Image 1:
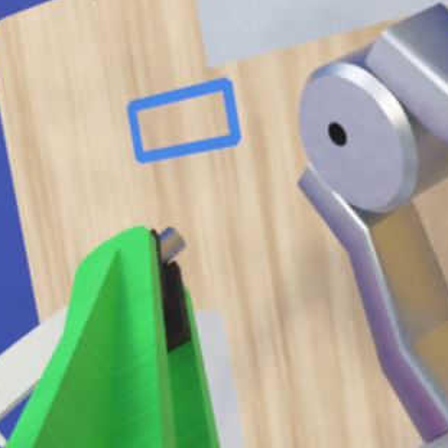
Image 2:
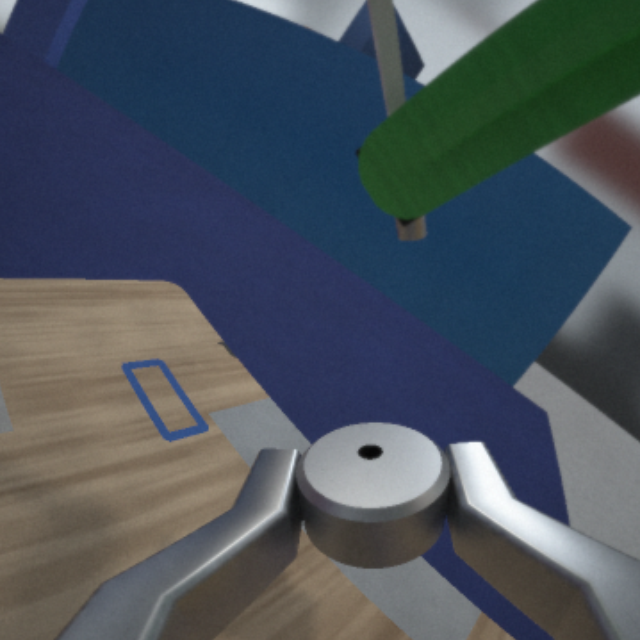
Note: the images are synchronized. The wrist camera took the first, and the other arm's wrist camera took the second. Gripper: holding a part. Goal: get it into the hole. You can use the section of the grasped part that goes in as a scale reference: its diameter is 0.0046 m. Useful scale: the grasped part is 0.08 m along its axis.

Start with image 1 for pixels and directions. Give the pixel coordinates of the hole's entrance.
[337, 134]
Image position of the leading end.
[176, 237]
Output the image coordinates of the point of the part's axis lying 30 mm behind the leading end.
[37, 355]
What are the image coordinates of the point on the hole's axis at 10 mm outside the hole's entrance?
[299, 154]
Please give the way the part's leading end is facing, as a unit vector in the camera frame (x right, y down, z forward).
[0.73, -0.61, 0.31]
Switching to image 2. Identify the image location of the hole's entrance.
[370, 451]
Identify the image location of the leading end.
[412, 236]
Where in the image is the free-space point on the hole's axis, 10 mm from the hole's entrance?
[368, 411]
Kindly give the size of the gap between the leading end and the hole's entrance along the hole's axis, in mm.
45 mm
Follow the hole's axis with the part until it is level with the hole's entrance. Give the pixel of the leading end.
[410, 467]
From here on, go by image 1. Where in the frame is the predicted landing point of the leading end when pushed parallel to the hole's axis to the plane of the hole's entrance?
[370, 131]
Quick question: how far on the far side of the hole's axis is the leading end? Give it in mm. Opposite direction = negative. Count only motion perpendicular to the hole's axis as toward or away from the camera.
-9
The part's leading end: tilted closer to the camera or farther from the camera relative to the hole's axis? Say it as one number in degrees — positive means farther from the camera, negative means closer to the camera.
-3.1
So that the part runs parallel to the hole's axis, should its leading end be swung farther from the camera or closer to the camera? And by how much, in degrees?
farther, 3.1°
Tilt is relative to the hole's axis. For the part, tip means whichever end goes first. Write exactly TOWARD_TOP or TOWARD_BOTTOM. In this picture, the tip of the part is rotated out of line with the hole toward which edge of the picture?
TOWARD_TOP
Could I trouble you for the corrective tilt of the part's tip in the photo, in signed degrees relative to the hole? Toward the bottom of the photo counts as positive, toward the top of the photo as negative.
+11.1°
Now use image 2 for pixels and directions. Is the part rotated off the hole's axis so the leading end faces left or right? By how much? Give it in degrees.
right, 6.3°
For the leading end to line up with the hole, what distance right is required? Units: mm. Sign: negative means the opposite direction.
-8
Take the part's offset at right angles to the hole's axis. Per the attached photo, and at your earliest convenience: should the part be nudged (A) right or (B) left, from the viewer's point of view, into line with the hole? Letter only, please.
B
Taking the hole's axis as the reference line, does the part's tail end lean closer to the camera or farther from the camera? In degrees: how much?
closer, 9.6°
